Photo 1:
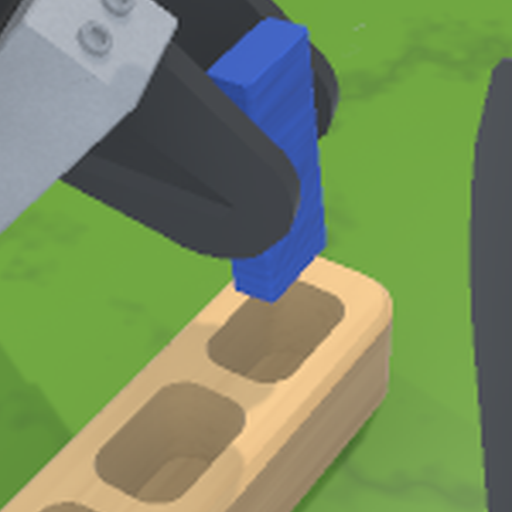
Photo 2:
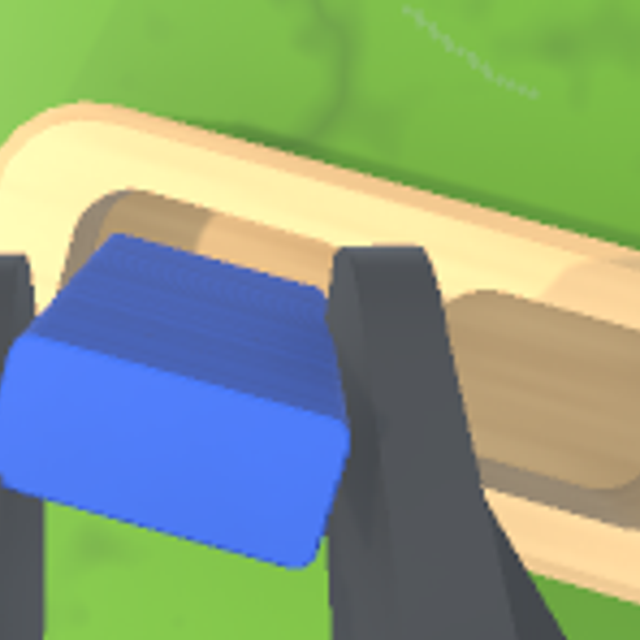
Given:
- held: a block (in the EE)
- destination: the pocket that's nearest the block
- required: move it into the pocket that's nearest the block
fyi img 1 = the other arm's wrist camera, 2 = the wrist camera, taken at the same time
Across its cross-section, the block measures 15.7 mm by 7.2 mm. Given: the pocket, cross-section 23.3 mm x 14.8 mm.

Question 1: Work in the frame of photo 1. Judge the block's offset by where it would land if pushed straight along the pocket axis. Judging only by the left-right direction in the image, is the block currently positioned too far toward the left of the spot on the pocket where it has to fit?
No
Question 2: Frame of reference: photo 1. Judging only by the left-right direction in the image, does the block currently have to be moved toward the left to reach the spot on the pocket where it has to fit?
Yes
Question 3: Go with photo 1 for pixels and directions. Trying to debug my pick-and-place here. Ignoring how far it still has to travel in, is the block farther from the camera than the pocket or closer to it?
Closer
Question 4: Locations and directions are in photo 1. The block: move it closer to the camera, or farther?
Farther
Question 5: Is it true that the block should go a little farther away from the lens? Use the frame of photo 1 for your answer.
Yes
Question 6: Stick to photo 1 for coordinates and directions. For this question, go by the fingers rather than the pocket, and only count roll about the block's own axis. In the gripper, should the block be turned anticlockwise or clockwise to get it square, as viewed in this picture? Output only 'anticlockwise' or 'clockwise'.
anticlockwise
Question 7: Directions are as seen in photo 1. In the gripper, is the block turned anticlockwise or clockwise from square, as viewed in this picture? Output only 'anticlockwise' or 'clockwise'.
clockwise
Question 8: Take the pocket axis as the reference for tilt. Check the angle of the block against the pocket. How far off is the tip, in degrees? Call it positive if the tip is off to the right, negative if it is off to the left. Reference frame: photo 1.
+5°
